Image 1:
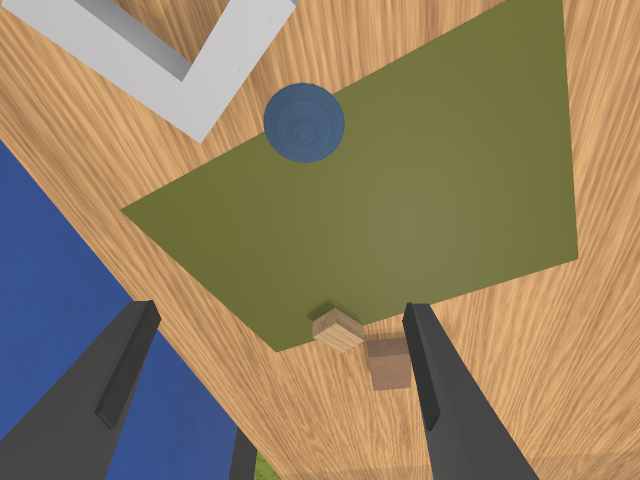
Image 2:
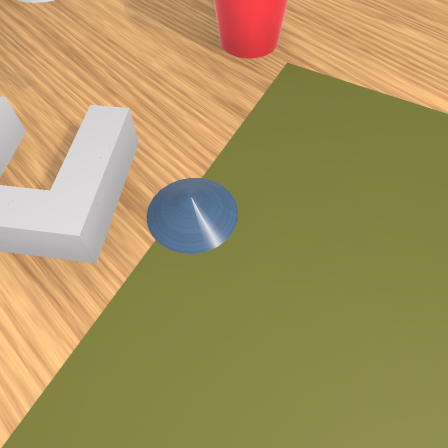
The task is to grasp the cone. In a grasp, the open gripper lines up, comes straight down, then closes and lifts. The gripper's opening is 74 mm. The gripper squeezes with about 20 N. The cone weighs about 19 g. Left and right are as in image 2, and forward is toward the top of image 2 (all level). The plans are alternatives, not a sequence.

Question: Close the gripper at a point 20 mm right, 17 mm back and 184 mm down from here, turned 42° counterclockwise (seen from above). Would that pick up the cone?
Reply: No.

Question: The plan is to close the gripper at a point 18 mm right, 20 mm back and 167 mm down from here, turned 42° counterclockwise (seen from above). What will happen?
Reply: The fingers miss it, and close on air.

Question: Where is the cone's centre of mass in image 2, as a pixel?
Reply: (191, 209)

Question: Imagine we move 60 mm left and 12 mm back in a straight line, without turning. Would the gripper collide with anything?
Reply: No.

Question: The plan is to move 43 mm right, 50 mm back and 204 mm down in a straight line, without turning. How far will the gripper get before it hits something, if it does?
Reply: About 202 mm
